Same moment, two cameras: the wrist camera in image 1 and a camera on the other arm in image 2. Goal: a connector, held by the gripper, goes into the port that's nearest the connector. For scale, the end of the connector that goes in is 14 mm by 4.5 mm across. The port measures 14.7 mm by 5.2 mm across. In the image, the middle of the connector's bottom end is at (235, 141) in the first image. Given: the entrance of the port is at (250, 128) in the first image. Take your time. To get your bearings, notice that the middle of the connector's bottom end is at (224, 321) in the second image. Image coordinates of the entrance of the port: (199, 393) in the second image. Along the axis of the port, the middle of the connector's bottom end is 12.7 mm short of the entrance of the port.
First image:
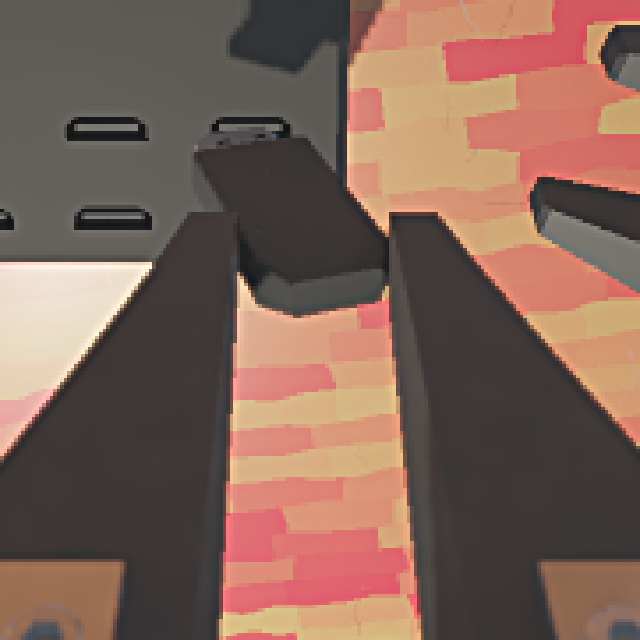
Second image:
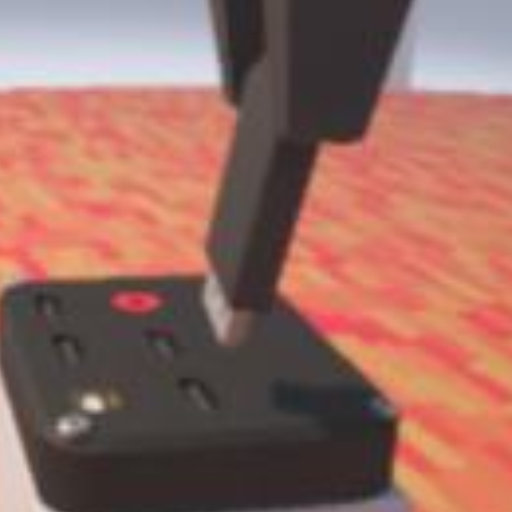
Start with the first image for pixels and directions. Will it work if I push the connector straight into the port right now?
No. Tilt the connector's tail end 18° to the left and 6° away from the viewer, pivoting on its tip. Shift the connector 2 mm to the right and 4 mm away from the viewer. Then slide it straight in.
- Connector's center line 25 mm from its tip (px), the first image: (279, 207)
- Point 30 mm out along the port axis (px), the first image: (244, 218)
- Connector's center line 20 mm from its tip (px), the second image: (250, 227)
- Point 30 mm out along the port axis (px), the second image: (209, 231)
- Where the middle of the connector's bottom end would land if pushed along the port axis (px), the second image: (219, 388)
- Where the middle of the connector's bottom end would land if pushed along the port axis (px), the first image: (238, 107)
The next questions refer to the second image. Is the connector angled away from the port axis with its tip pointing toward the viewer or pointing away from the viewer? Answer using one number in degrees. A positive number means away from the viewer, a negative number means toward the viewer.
+16
